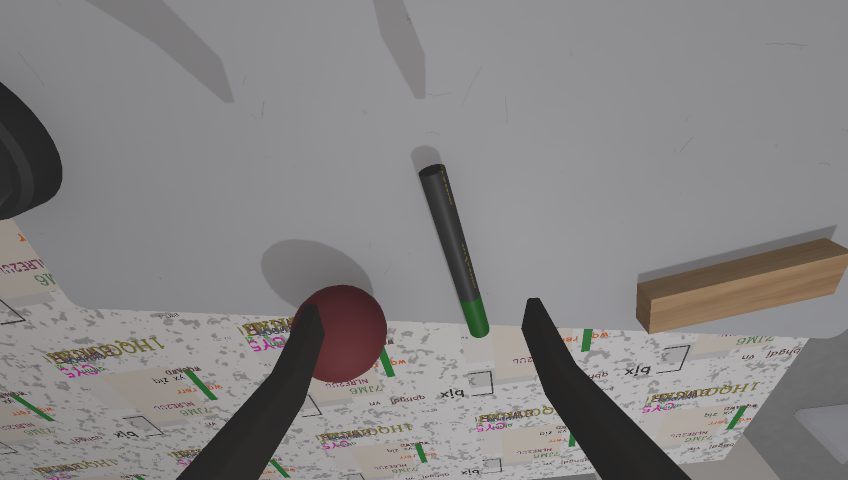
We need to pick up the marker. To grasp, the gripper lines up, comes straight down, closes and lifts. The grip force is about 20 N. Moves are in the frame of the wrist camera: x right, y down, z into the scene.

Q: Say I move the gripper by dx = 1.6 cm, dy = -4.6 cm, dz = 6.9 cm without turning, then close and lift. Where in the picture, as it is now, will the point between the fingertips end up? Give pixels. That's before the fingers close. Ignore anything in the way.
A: [450, 213]

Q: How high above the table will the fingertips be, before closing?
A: 1.4 cm

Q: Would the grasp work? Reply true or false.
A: false

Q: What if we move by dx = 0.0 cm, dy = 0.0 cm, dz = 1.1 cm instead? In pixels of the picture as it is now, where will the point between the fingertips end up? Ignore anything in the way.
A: [423, 311]

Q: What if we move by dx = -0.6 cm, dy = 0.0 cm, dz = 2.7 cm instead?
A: [410, 304]

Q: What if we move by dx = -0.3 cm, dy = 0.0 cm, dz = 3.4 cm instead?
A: [417, 301]

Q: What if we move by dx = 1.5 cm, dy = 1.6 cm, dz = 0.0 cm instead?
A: [462, 358]
